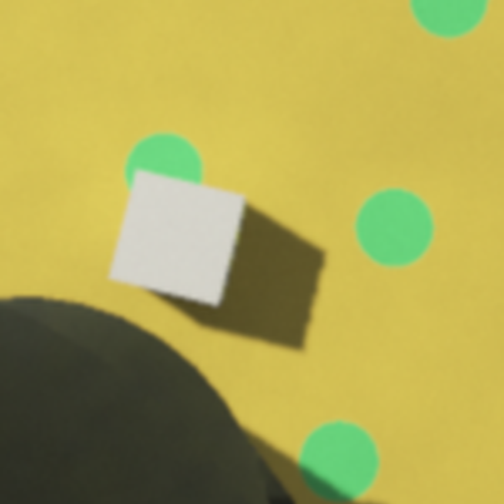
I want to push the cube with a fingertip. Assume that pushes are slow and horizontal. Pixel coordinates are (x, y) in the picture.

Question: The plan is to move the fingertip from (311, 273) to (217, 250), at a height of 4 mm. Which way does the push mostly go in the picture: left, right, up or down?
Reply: left

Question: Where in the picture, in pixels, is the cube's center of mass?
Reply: (181, 237)

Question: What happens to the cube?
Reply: It slides along with almost no turn.
